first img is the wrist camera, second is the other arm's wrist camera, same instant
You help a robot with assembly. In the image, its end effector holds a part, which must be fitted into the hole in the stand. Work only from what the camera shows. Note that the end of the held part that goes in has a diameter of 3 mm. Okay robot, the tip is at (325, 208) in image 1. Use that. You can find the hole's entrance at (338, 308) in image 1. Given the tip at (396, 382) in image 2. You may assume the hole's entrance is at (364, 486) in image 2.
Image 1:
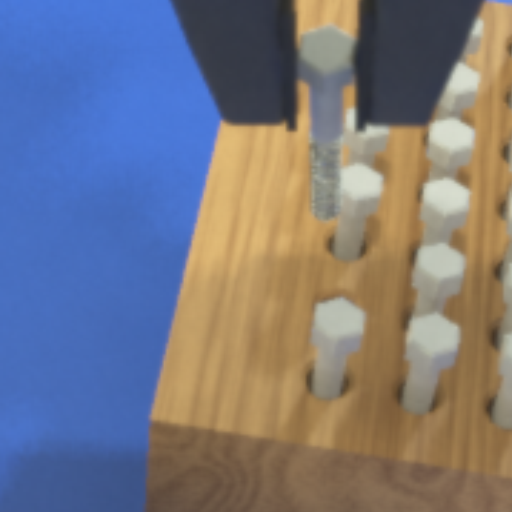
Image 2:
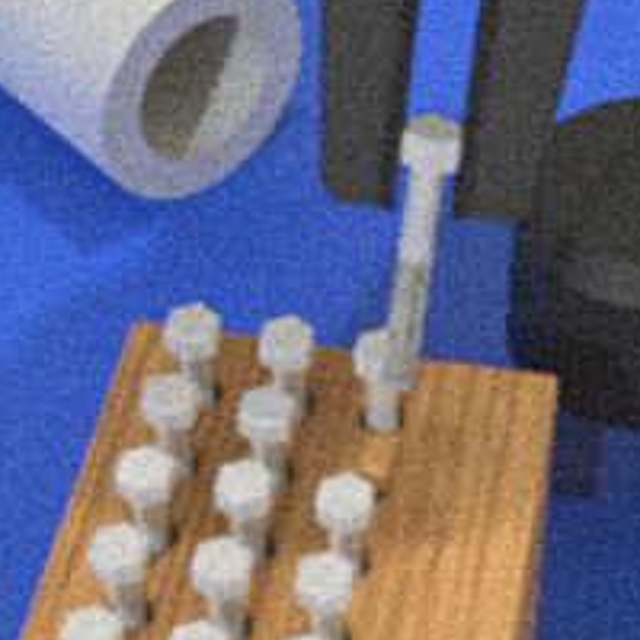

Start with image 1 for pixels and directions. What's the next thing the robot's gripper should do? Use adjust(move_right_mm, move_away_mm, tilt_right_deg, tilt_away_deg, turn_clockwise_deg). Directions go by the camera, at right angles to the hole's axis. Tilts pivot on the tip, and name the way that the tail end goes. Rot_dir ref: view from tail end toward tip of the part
adjust(3.0, 0.3, 4, 13, 0)
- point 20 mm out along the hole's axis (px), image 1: (363, 174)
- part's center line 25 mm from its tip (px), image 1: (326, 53)
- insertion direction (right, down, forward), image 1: [-0.13, 0.67, 0.73]
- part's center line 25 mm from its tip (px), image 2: (433, 136)
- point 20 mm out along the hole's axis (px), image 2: (362, 338)
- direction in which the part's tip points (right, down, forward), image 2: [-0.14, 0.78, 0.62]
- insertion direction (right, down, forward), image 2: [-0.02, 0.64, 0.77]
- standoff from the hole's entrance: 14.7 mm
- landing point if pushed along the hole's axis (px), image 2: (396, 488)
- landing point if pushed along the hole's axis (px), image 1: (309, 305)
